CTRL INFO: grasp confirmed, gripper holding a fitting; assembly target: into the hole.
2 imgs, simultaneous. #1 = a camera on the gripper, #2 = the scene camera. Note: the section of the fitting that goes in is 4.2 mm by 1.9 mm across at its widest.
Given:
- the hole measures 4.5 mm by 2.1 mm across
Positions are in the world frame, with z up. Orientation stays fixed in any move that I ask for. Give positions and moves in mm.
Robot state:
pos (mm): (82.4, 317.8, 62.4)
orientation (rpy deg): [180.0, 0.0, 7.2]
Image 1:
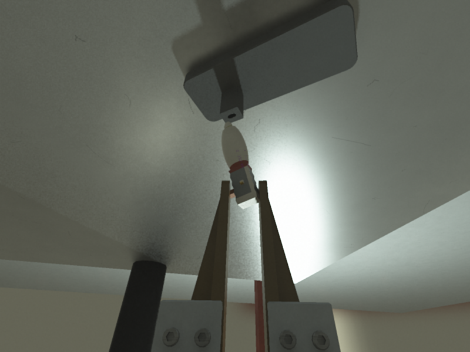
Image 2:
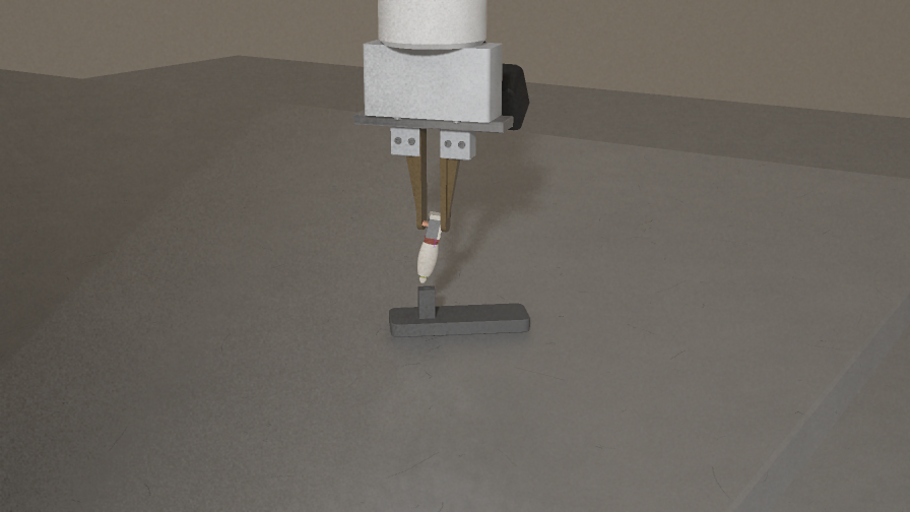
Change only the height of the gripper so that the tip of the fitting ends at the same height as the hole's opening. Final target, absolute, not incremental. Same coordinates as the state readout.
(82.4, 317.8, 58.8)
